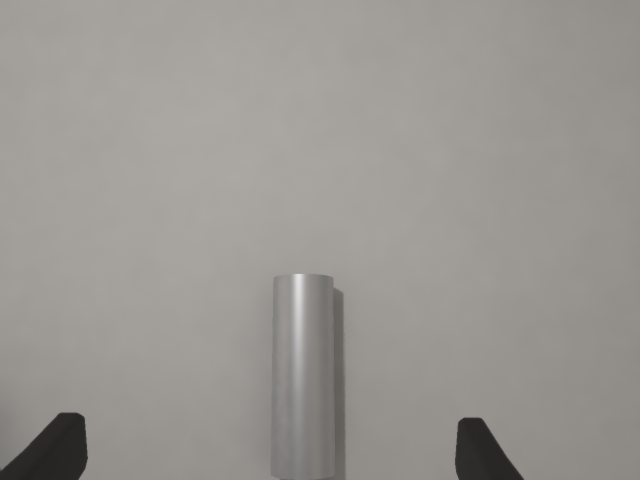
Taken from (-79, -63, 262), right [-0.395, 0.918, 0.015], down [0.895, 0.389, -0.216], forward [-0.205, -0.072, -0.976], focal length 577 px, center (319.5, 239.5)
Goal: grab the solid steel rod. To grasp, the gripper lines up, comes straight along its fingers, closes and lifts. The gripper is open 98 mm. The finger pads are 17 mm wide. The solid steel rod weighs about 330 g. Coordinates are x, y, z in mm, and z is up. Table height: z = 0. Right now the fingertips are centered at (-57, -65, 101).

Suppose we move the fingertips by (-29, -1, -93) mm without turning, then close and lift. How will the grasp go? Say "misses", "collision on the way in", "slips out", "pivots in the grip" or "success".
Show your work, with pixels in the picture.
Open fingertips: (198, 347) and (424, 350)
Their height above the table: 8 mm
Way in: clear.
The fingers overlap it by 24 mm from their tips.
Width at the pads: 26 mm
Once gripped, the pads press on it head-on.
Weight: about 330 g
Center of mass: (303, 372)
The pads can hold that.
Answer: success
